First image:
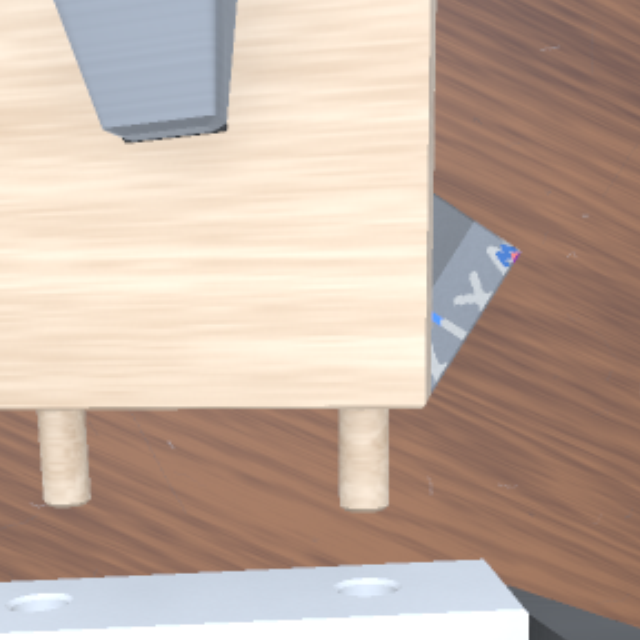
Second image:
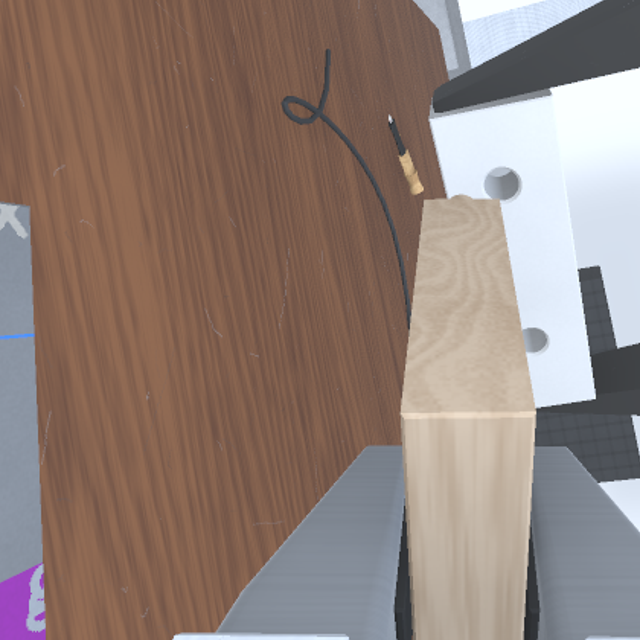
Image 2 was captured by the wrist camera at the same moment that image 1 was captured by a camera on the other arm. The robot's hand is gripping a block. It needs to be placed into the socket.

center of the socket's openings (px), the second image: (517, 268)
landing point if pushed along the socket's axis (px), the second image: (461, 274)
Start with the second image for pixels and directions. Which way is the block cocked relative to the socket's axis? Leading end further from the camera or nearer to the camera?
further
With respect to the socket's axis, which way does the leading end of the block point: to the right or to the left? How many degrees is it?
0.7° left
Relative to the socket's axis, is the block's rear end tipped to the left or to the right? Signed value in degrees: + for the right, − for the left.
0.7
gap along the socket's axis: 9.5 mm
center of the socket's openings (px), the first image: (202, 594)
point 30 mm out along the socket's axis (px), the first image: (187, 367)
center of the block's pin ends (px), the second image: (461, 297)
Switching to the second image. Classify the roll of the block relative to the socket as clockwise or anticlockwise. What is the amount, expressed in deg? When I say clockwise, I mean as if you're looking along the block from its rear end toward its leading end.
11.2° clockwise
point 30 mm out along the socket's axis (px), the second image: (530, 350)
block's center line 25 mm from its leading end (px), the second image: (463, 370)
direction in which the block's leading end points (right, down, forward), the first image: [0.03, 0.97, 0.25]
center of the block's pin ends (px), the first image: (211, 506)
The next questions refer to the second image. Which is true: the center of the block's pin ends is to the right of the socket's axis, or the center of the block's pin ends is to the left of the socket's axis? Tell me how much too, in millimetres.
13.4 mm left
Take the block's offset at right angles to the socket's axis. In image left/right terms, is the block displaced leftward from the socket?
Yes
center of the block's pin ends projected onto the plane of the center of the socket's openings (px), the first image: (215, 569)
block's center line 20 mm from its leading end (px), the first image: (205, 365)
